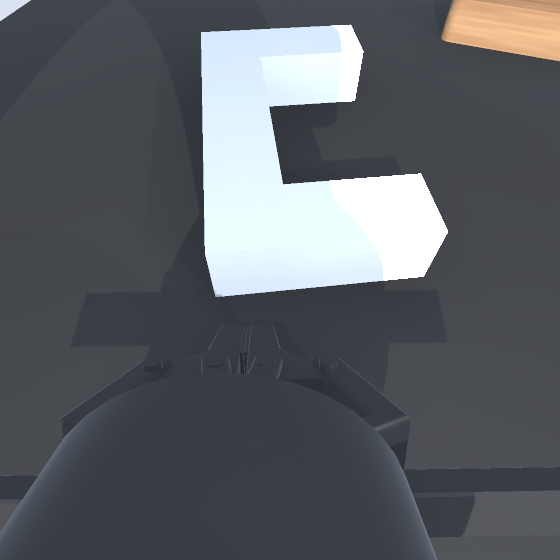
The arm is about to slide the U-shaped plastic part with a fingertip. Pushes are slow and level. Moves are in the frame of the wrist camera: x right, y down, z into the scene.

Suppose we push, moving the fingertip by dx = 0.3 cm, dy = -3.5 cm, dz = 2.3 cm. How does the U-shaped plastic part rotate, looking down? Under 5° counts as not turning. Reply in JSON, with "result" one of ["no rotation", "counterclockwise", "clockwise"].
{"result": "no rotation"}

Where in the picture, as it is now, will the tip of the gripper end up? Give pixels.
(260, 245)
